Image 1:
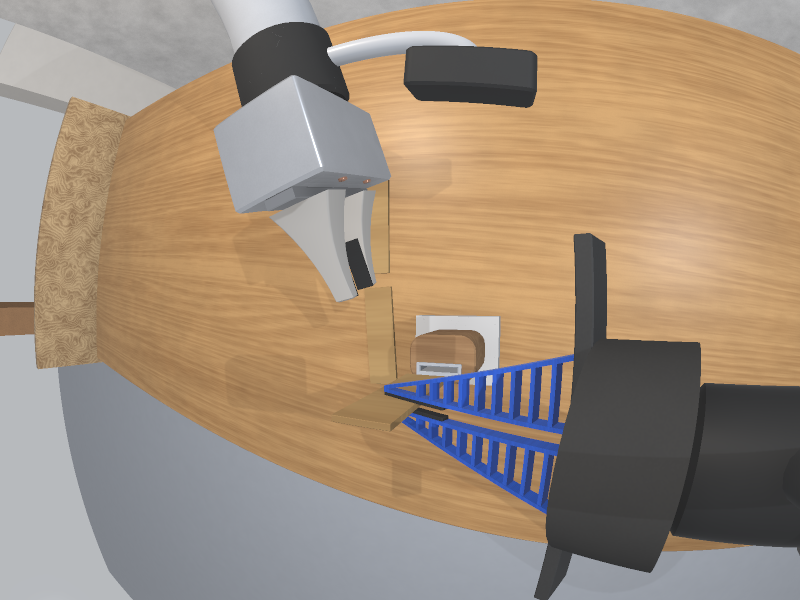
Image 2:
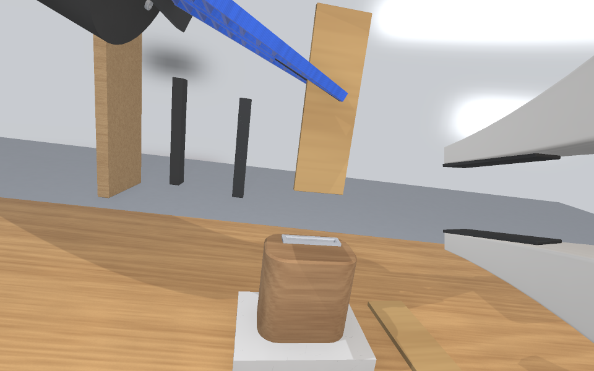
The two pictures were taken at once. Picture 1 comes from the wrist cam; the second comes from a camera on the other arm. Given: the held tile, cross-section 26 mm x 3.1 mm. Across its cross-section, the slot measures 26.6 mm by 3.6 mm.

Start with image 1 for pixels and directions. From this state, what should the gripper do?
It's lined up and straight, so push it straight in.
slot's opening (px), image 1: (438, 369)
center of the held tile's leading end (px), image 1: (426, 377)
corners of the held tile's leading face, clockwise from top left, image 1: (406, 373), (447, 376), (447, 381), (406, 378)
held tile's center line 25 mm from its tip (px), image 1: (413, 386)
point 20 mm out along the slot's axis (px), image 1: (429, 375)
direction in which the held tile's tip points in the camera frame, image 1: [0.37, -0.01, 0.93]
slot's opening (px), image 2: (311, 239)
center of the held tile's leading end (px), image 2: (318, 192)
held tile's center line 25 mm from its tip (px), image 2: (324, 144)
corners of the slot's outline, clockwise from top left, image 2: (286, 236), (334, 239), (335, 242), (287, 239)
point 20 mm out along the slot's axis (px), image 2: (316, 204)
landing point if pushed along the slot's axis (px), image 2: (311, 239)
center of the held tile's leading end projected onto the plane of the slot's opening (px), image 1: (438, 369)
